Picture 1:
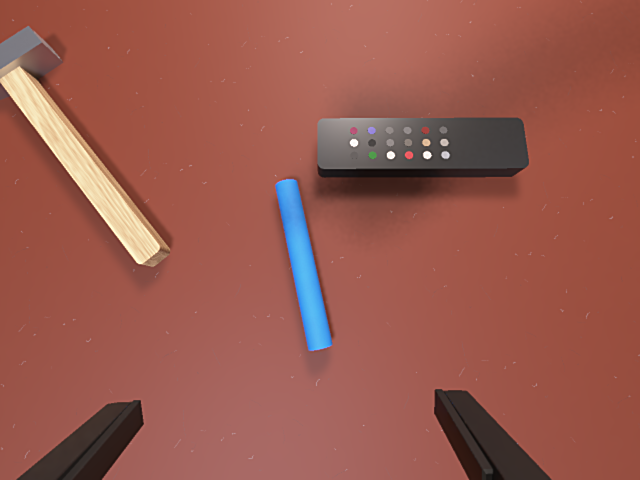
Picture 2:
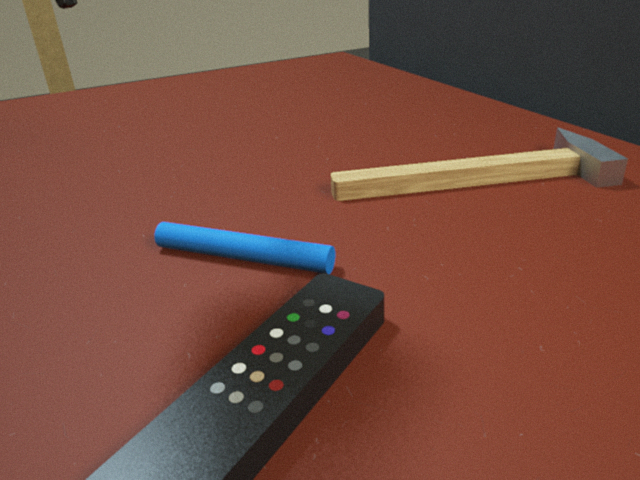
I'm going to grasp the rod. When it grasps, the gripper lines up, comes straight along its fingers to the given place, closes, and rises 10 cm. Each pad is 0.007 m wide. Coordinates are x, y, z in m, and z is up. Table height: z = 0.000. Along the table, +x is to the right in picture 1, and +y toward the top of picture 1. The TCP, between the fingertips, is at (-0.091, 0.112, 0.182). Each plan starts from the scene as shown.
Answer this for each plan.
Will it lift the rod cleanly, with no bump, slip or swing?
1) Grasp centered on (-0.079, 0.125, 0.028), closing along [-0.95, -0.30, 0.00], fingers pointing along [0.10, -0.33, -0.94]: No.
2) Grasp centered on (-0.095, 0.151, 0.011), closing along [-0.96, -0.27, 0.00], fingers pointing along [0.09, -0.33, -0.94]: Yes.
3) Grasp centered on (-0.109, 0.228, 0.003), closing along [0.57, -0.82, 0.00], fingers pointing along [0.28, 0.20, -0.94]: No.
